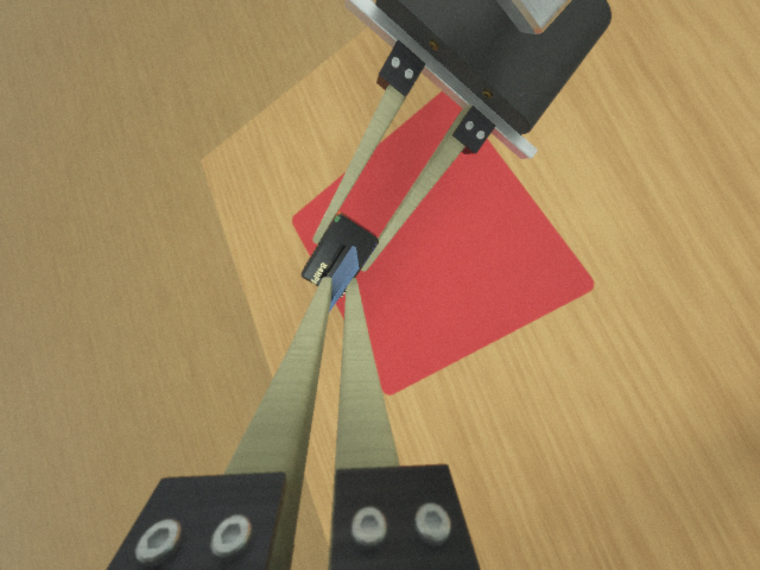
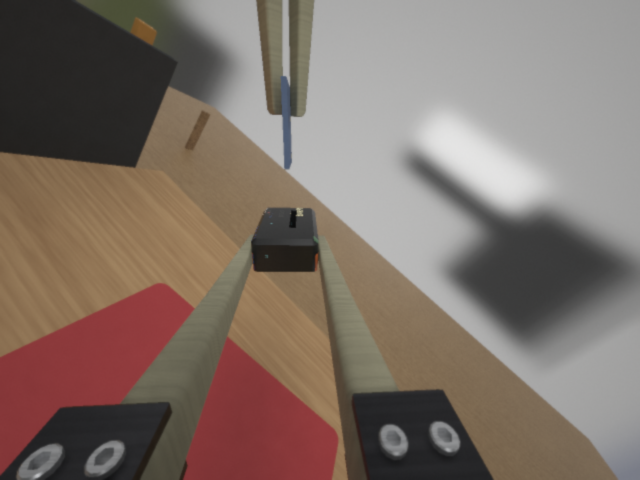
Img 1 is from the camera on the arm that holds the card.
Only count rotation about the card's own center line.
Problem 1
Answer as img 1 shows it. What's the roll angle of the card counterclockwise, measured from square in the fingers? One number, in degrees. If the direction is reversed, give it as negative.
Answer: -32
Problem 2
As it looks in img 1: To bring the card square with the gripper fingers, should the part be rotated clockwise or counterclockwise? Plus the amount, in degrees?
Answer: counterclockwise, 32 degrees
